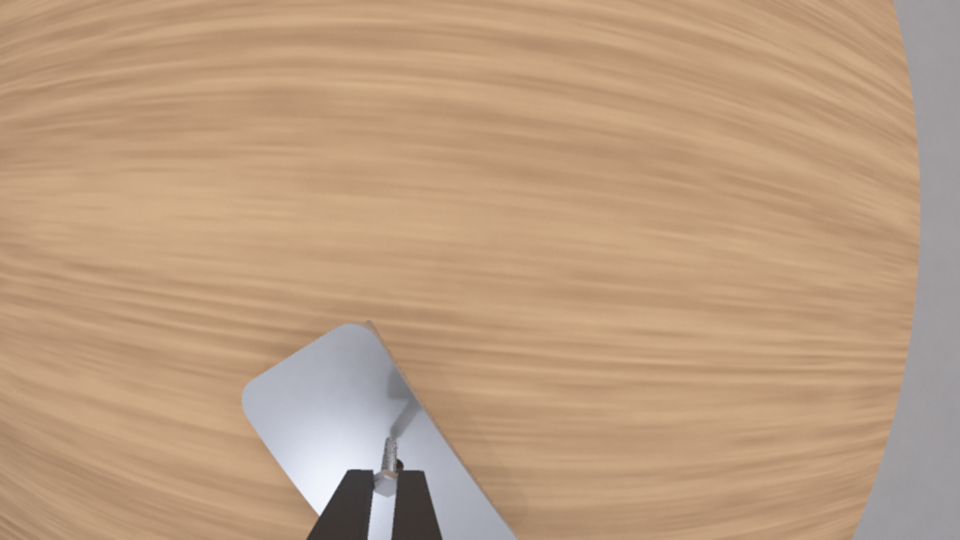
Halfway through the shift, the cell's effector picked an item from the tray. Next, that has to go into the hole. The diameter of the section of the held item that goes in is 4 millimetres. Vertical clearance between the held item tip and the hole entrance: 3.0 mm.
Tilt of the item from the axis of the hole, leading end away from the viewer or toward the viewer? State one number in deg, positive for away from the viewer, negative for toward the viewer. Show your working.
Leading end at x=391, y=441
20 mm back along its center line: x=386, y=480
If it were straight, that would be at x=383, y=473
The difference has a component of 6.1 px away from the viewer
At about 3.34 px/mm, that's 6.1 / 3.34 = 1.8 mm
Its rear end leans asin(1.8 / 20) = 5° that way, so its leading end points toward the viewer
=> -5

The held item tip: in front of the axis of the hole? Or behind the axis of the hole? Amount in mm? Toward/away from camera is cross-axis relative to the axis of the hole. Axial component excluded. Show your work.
Leading end at x=391, y=441, hole at x=394, y=466
Gap along the axis ≈ 3.0 mm
Pushed straight in, it lands at x=392, y=437
Its miss has a component of 27.1 px toward the viewer
Scale that way ≈ 2.9 px/mm
Offset = 27.1 / 2.9 = 9.3 mm
=> in front, 9.3 mm

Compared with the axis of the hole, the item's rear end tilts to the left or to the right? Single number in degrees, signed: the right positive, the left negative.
4
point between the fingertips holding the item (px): x=386, y=476
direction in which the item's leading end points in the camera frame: [-0.12, -0.16, 0.98]
